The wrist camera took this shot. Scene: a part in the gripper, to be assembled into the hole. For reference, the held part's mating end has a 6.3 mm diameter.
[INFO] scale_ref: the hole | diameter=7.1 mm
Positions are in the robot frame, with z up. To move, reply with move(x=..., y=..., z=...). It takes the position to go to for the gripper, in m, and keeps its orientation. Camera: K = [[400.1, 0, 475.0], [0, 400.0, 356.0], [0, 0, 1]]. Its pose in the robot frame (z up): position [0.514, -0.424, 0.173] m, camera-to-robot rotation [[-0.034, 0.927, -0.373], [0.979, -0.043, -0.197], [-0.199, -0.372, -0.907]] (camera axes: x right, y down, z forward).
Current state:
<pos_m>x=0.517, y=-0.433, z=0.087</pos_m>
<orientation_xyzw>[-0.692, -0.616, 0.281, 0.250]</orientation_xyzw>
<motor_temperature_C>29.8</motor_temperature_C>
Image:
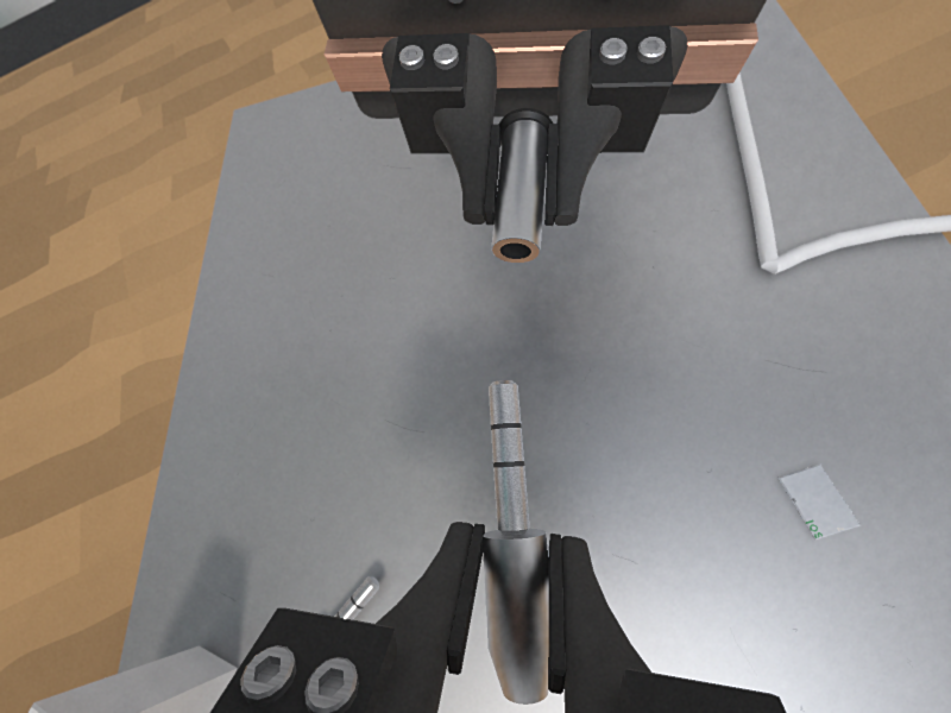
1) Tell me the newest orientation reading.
[-0.692, -0.616, 0.281, 0.250]
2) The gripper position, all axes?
x=0.517, y=-0.433, z=0.087
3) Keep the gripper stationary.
move(x=0.517, y=-0.433, z=0.087)
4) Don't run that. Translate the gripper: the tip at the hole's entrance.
move(x=0.488, y=-0.429, z=0.093)
